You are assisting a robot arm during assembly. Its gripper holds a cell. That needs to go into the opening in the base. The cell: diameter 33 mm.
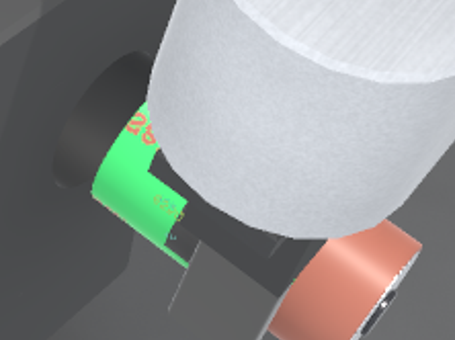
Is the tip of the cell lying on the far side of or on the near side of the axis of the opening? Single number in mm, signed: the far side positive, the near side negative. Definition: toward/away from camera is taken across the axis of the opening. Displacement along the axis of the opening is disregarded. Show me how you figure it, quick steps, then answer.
Leading end at [137, 136], opening at [104, 120]
Gap along the axis ≈ 8.6 mm
Pushed straight in, it lands at [106, 115]
Its miss has a component of 0.8 px to the near side
Scale that way ≈ 1.75 px/mm
Offset = 0.8 / 1.75 = 0.5 mm
Answer: -0.5
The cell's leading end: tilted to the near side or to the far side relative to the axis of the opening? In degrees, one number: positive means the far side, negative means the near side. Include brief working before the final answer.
If it were straight, the cell would be seen about 69° from end-on
It's seen about 78° from end-on
Its back end leans 78 - 69 = 9° to the far side, so its leading end points to the near side
Answer: -9
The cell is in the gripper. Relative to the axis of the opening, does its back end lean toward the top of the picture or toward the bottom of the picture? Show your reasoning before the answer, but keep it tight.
Leading end at [137, 136]
50 mm back along its center line: [330, 277]
If it were straight, that would be at [332, 264]
The difference has a component of 12.0 px toward the bottom of the picture
At about 4.9 px/mm, that's 12.0 / 4.9 = 2.4 mm
Its back end leans asin(2.4 / 50) = 3° that way, so its leading end points toward the top of the picture
Answer: Down
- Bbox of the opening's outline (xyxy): [52, 50, 154, 188]
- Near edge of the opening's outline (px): [77, 102]
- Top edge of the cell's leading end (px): [182, 74]
